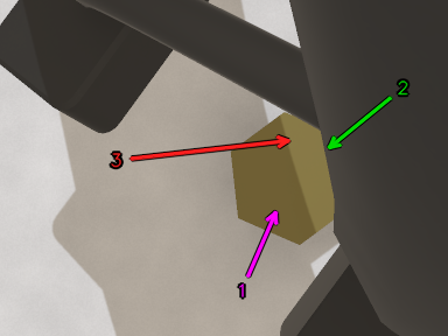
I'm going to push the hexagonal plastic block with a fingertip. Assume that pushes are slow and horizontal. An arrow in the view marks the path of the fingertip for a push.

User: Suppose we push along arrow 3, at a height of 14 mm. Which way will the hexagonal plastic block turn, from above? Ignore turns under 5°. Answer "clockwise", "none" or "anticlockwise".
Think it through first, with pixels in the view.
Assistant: The push goes from [132, 158] to [287, 140].
In the view, it goes mostly right.
The center of mass is at [291, 179].
The push's line passes above the center of mass.
Pushing right, above the center of mass, turns it clockwise.
Answer: clockwise
